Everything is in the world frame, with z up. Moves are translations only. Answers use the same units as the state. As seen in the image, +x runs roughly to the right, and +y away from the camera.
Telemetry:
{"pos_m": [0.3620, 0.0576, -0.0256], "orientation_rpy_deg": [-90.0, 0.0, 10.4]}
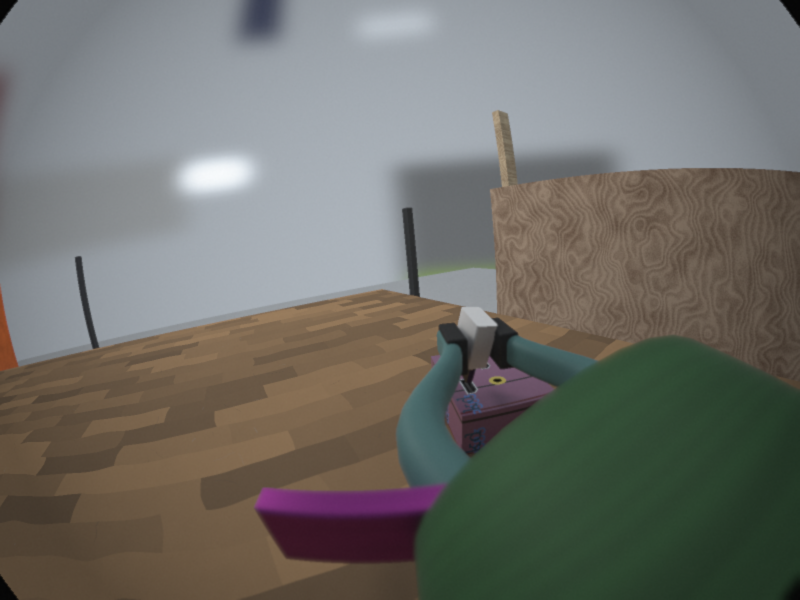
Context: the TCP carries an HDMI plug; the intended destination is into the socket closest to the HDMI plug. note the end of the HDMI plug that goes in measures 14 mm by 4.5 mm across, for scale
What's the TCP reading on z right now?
-0.0256 m
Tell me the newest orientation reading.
[-90.0, 0.0, 10.4]
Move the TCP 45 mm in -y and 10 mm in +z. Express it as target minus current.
[0.0000, -0.0450, 0.0100]
